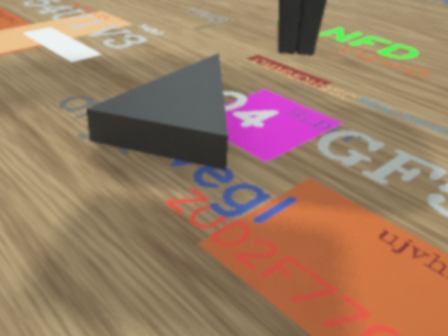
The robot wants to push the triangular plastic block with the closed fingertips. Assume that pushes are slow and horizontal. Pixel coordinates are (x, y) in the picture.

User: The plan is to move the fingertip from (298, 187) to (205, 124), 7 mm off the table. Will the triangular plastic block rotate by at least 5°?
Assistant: Yes
